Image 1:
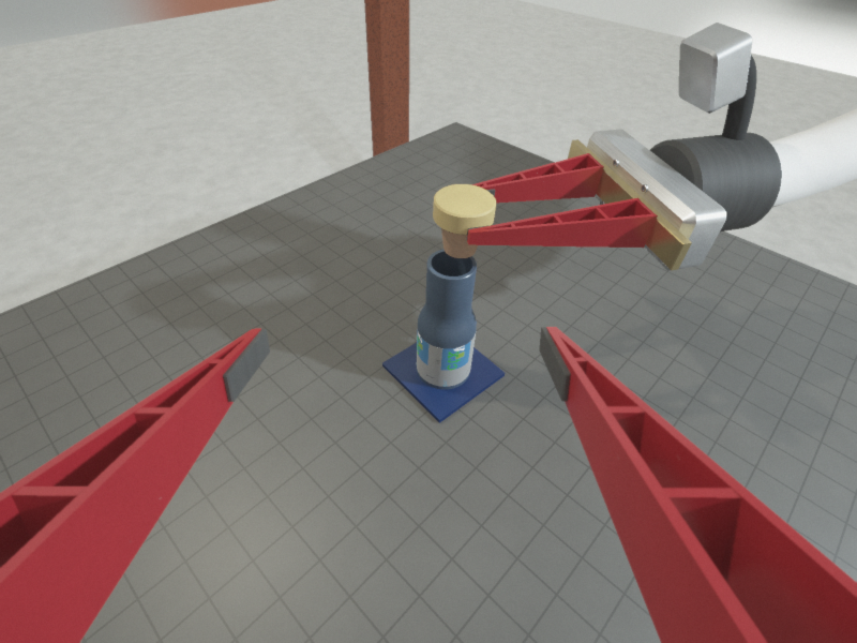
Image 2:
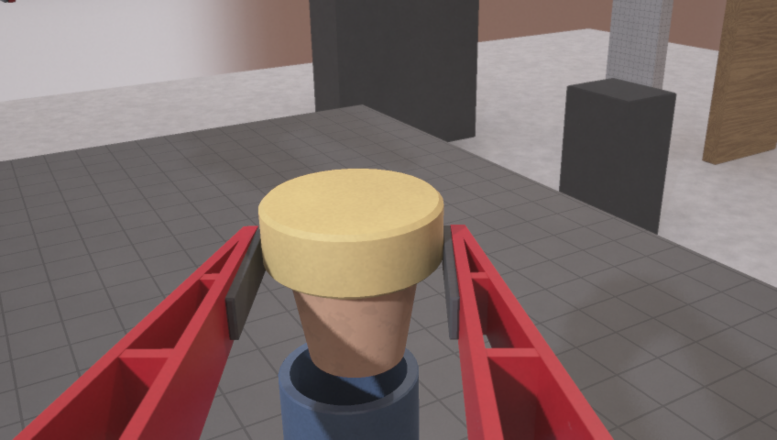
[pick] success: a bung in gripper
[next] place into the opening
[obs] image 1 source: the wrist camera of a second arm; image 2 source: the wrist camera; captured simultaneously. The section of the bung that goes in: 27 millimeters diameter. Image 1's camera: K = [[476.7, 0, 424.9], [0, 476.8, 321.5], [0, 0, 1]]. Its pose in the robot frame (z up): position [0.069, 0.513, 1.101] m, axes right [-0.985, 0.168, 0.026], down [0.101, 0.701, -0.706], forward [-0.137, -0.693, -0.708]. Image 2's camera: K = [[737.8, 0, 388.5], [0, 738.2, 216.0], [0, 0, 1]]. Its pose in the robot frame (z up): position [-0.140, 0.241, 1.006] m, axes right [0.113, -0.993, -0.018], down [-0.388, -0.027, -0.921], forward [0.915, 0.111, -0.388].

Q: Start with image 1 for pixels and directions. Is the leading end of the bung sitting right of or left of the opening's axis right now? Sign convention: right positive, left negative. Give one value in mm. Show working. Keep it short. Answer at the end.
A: Bottom at [459, 248], opening at [451, 263]
Gap along the axis ≈ 9.1 mm
Pushed straight in, it lands at [458, 259]
Its miss has a component of 6.5 px right
Scale that way ≈ 1.5 px/mm
Offset = 6.5 / 1.5 = 4.3 mm
Answer: 4.3
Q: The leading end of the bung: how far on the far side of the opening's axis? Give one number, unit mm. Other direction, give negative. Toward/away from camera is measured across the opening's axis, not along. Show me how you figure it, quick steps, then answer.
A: Image 1: bottom at [459, 248], opening at [451, 263]
Image 2: bottom at [357, 349], opening at [348, 368]
Let g be the gap along the axis, d the offset away from image 1's camera, and s the offset to the right in image 1
s ≈ 4.4 mm
In image 1 it looks 9.9 mm out along the axis: 0.79 g + 0.61 d - 0.01 s = 9.9
In image 2 it looks 2.2 mm across the axis (right is positive): 0.9 d - 0.44 s = 2.2
Solving: g = 9.0 mm, d = 4.6 mm
Answer: 4.6
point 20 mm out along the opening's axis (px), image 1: [454, 238]
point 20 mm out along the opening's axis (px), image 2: [345, 294]
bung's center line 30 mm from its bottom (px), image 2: [352, 227]
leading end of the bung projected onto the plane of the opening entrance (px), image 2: [358, 383]
